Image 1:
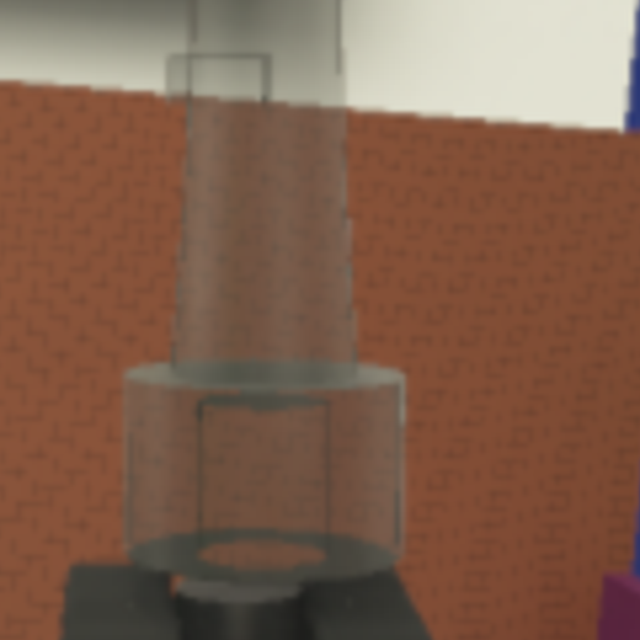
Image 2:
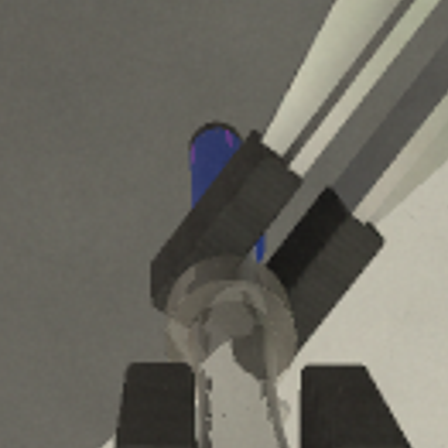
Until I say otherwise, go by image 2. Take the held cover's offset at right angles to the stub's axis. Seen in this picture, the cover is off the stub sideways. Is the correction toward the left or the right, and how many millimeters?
Toward the right, 2 mm
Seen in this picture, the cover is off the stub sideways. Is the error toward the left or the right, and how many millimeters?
Toward the left, 2 mm
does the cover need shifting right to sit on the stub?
yes
